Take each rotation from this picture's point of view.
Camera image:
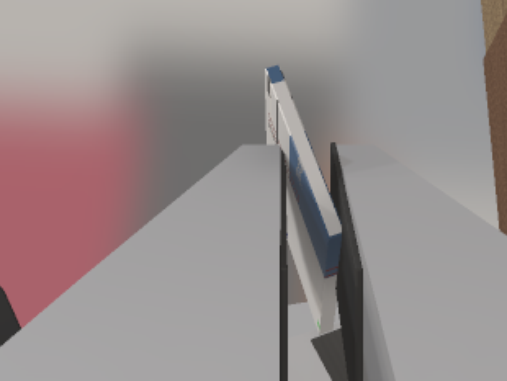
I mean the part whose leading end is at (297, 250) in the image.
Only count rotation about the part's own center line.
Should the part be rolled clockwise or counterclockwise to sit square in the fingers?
clockwise
